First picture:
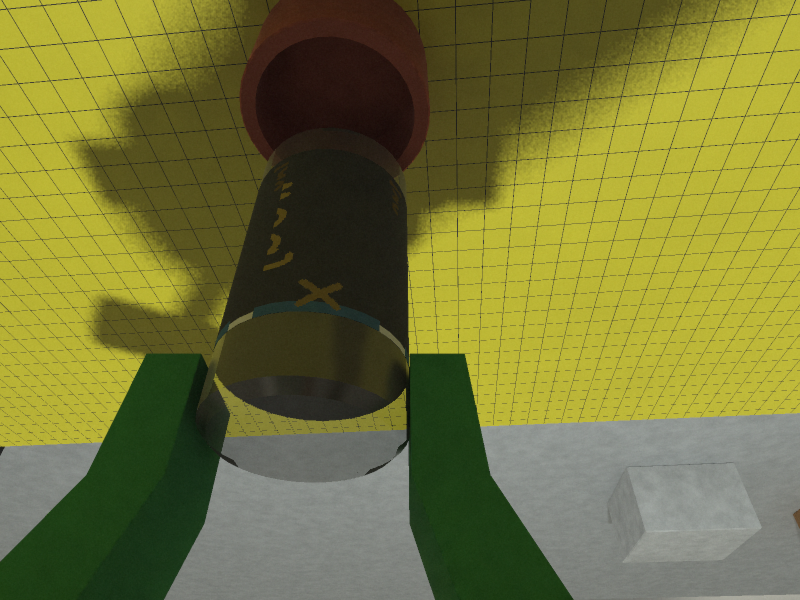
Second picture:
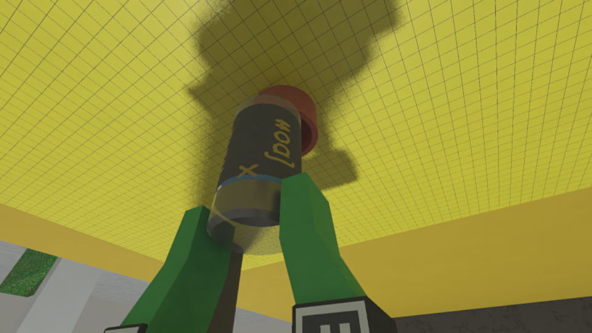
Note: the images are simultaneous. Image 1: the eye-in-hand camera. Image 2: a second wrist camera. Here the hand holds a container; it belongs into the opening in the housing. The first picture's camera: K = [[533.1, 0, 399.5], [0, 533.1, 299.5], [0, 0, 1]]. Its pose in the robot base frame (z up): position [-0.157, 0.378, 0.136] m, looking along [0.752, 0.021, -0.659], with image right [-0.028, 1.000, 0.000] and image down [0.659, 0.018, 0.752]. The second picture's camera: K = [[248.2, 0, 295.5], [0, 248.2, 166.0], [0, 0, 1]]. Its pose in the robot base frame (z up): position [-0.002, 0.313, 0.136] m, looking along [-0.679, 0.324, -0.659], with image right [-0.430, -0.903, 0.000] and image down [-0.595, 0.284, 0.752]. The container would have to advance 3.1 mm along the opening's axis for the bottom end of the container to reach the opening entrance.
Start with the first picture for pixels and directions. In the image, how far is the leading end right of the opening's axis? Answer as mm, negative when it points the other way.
2.4

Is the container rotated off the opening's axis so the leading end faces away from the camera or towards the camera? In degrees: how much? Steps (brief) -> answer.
If it were straight, the container would be seen about 37° from end-on
It's seen about 37° from end-on
Its rear end leans 37 - 37 = 0°
Final answer: 0 degrees

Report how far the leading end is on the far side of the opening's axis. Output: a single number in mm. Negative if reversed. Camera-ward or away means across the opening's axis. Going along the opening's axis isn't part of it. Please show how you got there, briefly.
The first picture: leading end at [336, 186], opening at [335, 117]
The second picture: leading end at [268, 119], opening at [282, 137]
Let g be the gap along the axis, d the offset away from the first picture's camera, and s the offset to the right in the first picture
s ≈ 2.4 mm
In the first picture it looks 16.3 mm out along the axis: 0.51 g + 0.86 d - 0.02 s = 16.3
In the second picture it looks -9.2 mm out along the axis: 0.67 g - 0.7 d + 0.25 s = -9.2
Solving: g = 3.2 mm, d = 17.1 mm
Final answer: 17.1
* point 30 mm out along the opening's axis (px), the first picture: [323, 198]
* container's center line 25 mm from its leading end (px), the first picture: [327, 255]
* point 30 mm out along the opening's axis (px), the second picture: [280, 175]
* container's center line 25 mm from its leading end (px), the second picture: [265, 151]
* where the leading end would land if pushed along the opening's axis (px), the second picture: [269, 116]
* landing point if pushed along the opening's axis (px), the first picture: [337, 179]
